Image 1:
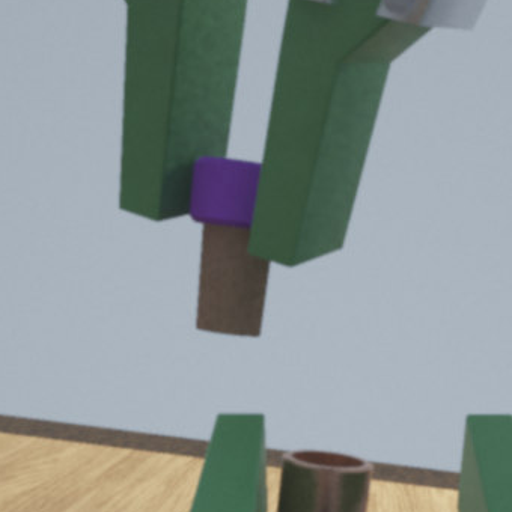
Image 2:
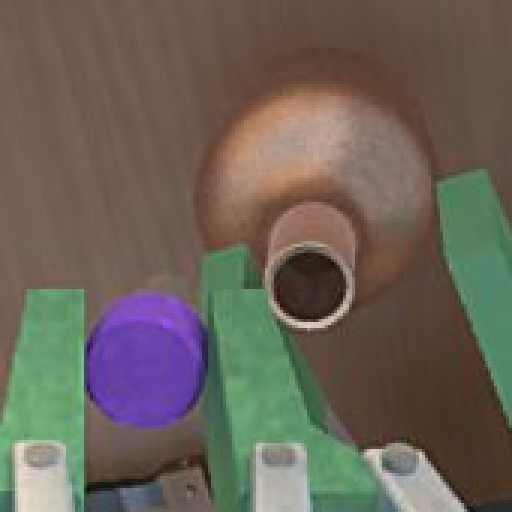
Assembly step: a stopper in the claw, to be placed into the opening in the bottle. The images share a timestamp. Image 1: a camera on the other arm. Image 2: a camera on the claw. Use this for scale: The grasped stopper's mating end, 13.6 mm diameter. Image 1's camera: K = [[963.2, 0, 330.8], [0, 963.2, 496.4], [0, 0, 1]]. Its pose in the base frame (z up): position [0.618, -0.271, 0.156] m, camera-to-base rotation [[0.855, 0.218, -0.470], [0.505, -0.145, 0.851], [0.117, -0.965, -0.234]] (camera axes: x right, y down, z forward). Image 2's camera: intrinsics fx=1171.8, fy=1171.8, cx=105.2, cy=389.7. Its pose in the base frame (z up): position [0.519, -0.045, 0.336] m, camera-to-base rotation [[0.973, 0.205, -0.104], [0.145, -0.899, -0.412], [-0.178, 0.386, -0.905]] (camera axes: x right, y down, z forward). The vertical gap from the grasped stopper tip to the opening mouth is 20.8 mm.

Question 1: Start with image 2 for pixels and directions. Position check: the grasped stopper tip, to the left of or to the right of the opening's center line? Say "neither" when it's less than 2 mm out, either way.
left
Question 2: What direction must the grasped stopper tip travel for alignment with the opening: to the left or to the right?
right
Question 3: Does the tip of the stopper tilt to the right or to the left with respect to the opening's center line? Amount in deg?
0.6° left
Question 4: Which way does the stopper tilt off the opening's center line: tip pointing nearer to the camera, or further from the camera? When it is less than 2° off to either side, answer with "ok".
ok
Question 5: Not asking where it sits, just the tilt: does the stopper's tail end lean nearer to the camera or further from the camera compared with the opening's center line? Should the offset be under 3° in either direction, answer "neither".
neither
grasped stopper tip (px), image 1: x=228, y=332
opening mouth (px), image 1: x=327, y=459
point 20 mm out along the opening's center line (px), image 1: x=340, y=354
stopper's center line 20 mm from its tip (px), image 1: x=238, y=227
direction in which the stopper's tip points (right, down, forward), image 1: [-0.13, 0.96, 0.23]
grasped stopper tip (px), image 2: x=166, y=307
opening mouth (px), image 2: x=309, y=287
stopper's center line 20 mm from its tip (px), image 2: x=151, y=347
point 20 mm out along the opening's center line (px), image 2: x=307, y=322
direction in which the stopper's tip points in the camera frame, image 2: [0.17, -0.38, 0.91]
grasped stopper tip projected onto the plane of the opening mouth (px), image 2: x=180, y=273
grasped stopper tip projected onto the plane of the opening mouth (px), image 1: x=218, y=436
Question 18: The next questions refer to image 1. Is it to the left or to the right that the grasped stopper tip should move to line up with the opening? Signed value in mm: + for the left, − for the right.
-22
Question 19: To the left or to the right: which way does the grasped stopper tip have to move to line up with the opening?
right
